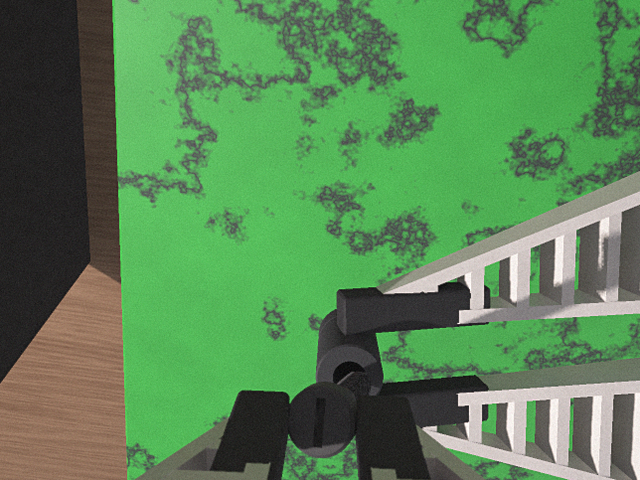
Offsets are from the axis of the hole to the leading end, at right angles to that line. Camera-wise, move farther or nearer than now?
Nearer
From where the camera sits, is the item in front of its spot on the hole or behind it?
behind
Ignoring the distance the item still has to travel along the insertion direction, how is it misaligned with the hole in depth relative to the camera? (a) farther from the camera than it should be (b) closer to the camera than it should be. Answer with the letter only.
a
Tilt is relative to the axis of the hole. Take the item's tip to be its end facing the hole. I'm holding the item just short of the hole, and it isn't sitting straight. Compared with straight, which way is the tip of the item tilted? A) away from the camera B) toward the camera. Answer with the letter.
A
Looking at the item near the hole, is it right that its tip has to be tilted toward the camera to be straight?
Yes
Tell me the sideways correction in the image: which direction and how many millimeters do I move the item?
Left, 2 mm
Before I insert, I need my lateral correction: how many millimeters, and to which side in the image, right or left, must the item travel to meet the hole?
2 mm, left
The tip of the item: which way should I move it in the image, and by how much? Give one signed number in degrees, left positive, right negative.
11°
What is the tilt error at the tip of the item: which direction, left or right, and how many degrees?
Right, 11°
